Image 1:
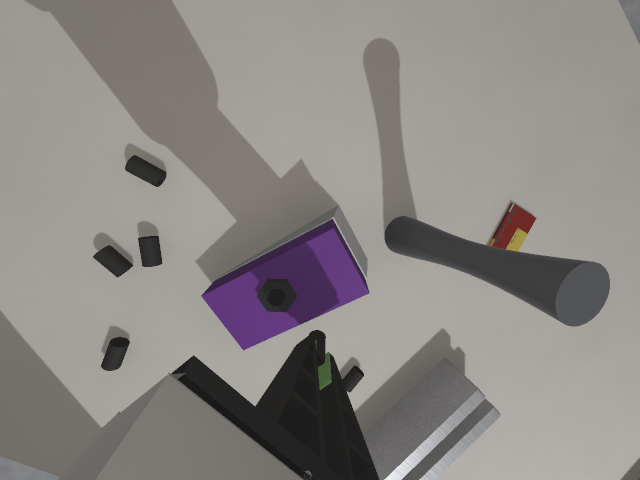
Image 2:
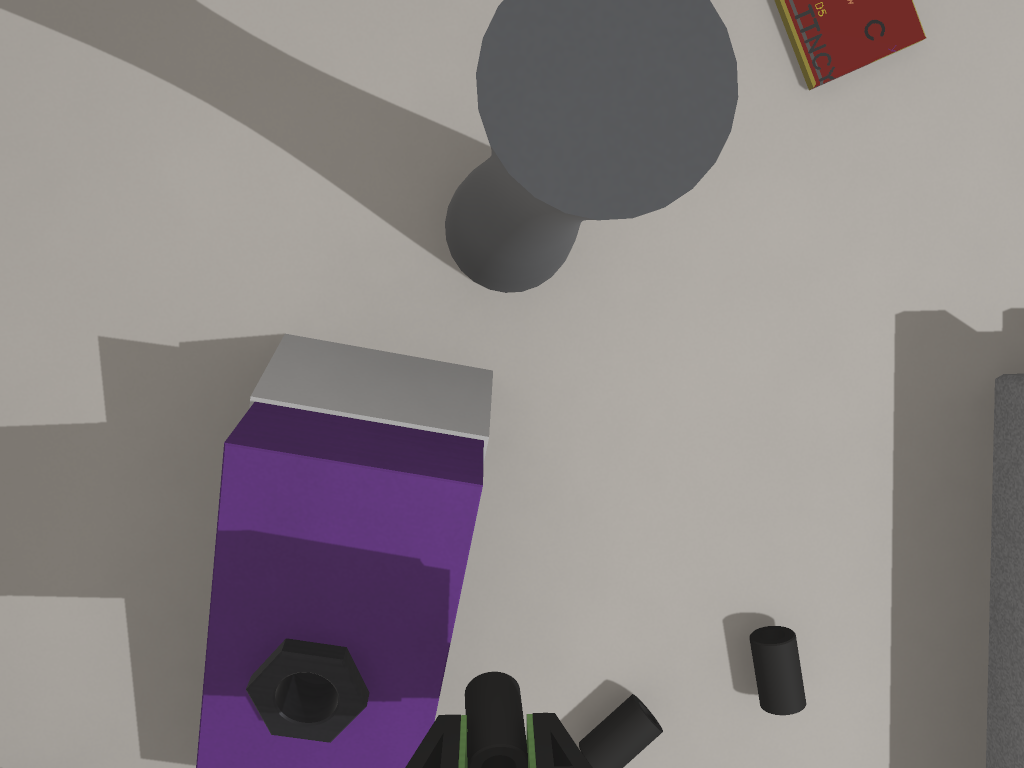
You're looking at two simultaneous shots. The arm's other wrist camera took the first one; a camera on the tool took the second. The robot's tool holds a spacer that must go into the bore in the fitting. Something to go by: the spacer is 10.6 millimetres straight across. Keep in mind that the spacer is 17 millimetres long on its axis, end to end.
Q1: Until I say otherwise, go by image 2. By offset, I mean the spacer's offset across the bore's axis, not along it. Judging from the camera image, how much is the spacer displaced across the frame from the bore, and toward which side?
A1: 34.7 mm toward the right
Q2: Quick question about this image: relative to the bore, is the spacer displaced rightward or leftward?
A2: It's displaced rightward.
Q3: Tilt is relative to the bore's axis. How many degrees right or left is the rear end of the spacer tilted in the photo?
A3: 3.9° right.
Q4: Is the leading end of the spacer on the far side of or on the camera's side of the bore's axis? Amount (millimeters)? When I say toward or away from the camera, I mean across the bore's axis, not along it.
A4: camera's side, 7.1 mm
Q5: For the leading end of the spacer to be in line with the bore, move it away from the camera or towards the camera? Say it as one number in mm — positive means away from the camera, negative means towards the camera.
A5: 7.1
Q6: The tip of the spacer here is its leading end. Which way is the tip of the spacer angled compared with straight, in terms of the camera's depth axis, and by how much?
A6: Toward the camera, 3.4°
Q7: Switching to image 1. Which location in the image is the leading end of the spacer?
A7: (317, 336)
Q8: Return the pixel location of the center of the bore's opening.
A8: (276, 297)
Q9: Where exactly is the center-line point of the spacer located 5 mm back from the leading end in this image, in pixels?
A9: (316, 343)
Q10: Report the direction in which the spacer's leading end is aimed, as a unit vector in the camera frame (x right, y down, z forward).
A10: [0.04, -0.40, 0.92]
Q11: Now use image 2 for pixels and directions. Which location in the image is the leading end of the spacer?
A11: (492, 693)
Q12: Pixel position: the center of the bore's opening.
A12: (306, 699)
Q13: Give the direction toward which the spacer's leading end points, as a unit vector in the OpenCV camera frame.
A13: [-0.08, -0.40, 0.91]
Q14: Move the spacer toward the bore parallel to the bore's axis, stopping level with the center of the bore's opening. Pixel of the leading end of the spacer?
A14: (492, 690)
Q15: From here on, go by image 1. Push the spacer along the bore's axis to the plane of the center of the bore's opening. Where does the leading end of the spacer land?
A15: (317, 336)
